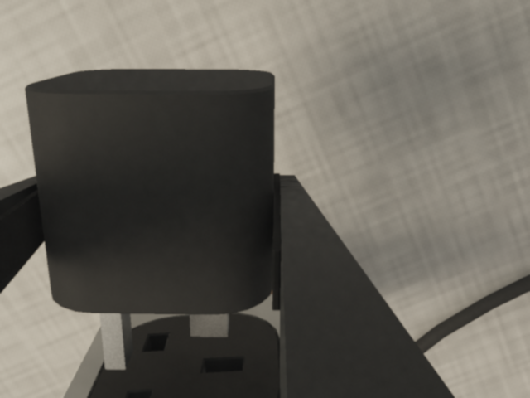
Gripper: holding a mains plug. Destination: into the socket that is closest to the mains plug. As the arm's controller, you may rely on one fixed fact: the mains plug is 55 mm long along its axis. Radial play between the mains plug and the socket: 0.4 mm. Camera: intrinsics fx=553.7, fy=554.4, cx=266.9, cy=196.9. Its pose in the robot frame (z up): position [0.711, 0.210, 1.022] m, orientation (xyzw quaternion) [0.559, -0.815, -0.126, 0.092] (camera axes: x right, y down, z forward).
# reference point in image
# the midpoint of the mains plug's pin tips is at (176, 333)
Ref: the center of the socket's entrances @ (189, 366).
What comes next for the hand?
Tilt the mains plug's tail end 4° left, pivoting on its tip. Shift the mains plug 1.9 mm right and 1.3 mm to the near side. Then guide it straight in.
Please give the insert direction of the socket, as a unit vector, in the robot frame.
[-0.96, 0.29, 0.00]
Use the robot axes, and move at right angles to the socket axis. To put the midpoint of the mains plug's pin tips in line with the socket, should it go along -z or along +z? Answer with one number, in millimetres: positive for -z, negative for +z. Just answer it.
-0.8
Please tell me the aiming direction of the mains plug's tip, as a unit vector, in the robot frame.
[-0.93, 0.36, 0.00]
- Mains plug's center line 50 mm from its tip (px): (164, 105)
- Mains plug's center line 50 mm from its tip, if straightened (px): (145, 106)
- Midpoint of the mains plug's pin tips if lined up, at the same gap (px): (185, 334)
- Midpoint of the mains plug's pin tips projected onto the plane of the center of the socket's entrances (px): (180, 364)
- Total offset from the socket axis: 2.3 mm
